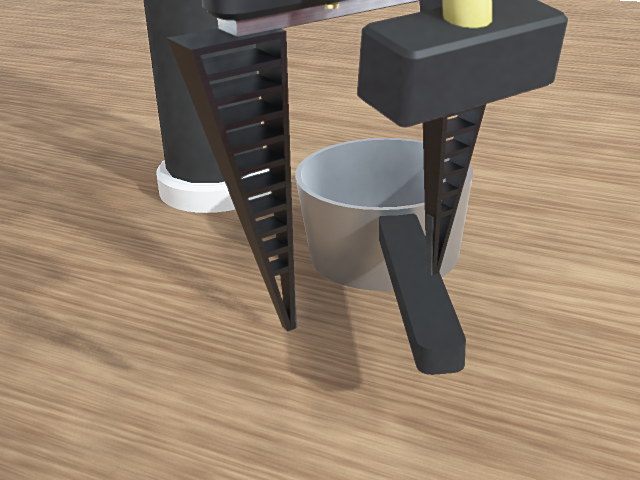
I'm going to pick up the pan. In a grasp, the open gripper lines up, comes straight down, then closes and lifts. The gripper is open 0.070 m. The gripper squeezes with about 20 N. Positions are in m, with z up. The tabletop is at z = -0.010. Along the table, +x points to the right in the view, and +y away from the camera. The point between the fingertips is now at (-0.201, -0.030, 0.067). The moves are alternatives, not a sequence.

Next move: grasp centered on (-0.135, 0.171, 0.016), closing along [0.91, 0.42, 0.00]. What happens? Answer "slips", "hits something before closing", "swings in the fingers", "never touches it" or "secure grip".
secure grip

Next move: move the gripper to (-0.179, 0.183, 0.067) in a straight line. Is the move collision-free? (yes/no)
yes

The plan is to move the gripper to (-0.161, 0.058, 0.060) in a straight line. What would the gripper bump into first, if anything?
Nothing

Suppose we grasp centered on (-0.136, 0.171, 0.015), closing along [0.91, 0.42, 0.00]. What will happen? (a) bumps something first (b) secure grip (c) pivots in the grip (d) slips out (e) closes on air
b

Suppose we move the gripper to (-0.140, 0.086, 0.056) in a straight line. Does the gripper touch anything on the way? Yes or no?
No
